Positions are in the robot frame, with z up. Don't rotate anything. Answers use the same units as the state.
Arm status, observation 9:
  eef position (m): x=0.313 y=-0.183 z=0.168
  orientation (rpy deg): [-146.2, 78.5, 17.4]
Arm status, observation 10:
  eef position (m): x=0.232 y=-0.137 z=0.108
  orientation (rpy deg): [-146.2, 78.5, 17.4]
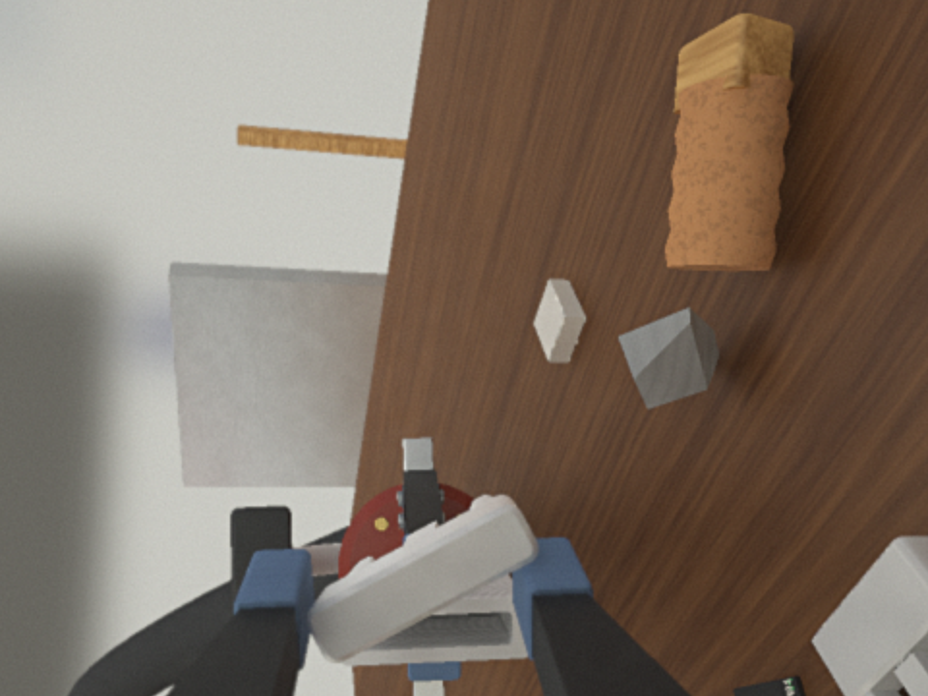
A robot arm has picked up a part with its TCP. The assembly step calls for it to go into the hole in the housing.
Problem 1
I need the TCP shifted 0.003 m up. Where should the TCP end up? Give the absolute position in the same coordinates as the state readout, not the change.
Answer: x=0.232 y=-0.137 z=0.111

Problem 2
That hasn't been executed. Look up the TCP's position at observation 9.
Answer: x=0.313 y=-0.183 z=0.168

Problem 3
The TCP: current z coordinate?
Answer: 0.108 m
